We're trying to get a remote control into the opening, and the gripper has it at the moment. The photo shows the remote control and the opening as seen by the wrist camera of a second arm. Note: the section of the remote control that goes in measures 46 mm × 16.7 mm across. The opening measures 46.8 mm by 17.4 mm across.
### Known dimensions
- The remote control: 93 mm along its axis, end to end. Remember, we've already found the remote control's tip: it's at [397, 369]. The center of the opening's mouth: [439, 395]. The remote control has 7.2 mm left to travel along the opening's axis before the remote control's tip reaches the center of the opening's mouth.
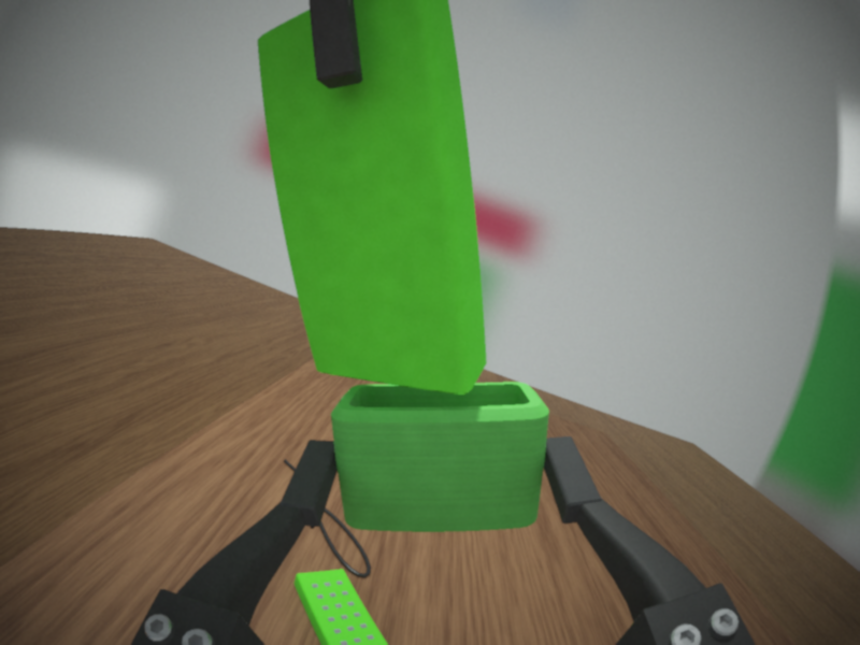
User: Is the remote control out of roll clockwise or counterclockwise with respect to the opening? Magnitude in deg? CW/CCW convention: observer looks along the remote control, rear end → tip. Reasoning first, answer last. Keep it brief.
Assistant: Across its tip, its midline runs from [334, 360] to [475, 379]
Matched to the opening, that would run from [320, 376] to [479, 361]
So it's rolled about 24° clockwise
=> clockwise, 24 deg
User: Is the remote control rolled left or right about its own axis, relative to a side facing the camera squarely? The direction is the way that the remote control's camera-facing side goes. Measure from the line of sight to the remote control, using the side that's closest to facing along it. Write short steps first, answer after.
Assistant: Across its tip, its midline runs from [334, 360] to [475, 379]
Square to the camera, that would run from [318, 383] to [476, 354]
So it's rolled about 33° left
=> left
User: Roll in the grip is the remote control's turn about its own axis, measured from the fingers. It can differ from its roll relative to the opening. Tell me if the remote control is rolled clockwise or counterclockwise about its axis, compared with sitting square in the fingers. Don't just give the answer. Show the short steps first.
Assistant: Across its tip, its midline runs from [334, 360] to [475, 379]
Square in the fingers, that would run from [320, 376] to [479, 361]
So it's rolled about 24° clockwise
=> clockwise
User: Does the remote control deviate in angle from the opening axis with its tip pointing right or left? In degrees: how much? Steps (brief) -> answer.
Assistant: Tip at [397, 369]
50 mm back along its center line: [366, 177]
If it were straight, that would be at [392, 180]
The difference has a component of 22.1 px left
At about 4.06 px/mm, that's 22.1 / 4.06 = 5.4 mm
Its rear end leans asin(5.4 / 50) = 6° that way, so its tip points right
=> right, 6 deg
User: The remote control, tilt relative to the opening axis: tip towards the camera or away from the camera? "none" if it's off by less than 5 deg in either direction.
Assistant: away
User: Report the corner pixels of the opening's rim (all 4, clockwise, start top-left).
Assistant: [360, 385], [518, 383], [532, 404], [347, 406]
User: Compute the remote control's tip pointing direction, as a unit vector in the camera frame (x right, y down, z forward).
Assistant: [0.12, 0.92, 0.38]
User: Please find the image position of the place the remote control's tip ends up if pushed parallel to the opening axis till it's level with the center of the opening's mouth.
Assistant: [398, 394]
